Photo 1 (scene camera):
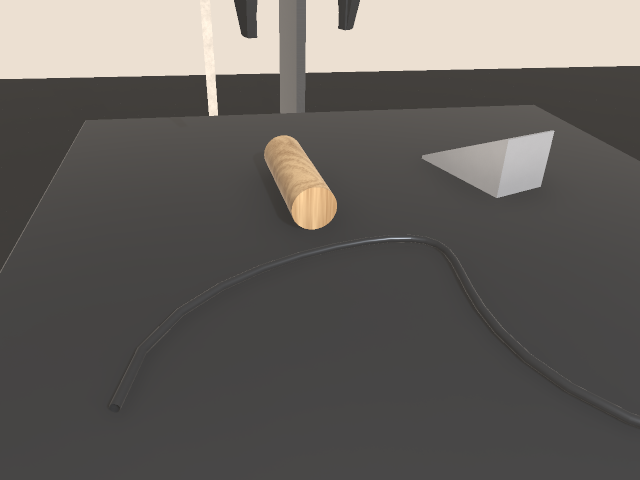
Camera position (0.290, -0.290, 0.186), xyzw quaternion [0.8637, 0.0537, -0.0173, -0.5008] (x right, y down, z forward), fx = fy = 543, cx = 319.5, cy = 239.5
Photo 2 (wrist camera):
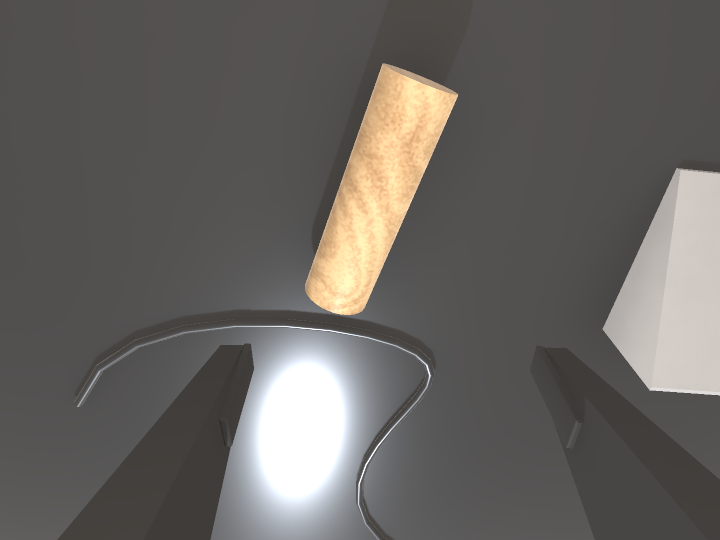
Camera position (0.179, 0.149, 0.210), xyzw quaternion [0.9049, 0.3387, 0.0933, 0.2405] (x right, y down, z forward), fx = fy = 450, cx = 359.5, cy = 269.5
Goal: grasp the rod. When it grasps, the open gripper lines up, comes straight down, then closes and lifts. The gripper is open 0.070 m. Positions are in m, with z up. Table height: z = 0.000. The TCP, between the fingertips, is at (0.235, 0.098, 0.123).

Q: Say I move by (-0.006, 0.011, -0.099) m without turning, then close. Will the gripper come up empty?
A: Yes.

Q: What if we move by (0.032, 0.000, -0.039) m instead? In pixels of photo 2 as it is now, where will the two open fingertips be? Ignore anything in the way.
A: (351, 327) and (551, 329)

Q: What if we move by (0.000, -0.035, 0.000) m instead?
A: (181, 429) and (432, 430)

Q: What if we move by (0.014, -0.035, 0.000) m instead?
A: (226, 451) and (468, 452)

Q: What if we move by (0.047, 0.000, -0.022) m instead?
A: (386, 384) and (599, 385)
